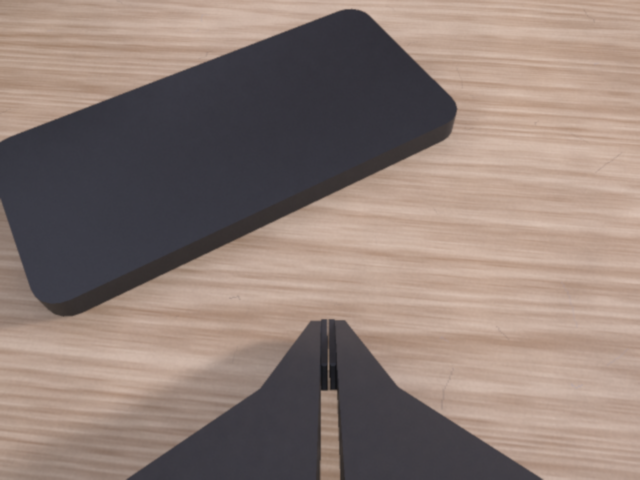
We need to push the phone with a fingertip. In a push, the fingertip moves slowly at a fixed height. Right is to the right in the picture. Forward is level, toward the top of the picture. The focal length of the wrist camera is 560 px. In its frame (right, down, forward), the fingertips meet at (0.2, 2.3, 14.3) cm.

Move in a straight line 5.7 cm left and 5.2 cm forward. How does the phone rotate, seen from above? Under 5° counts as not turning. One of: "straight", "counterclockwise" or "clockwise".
clockwise
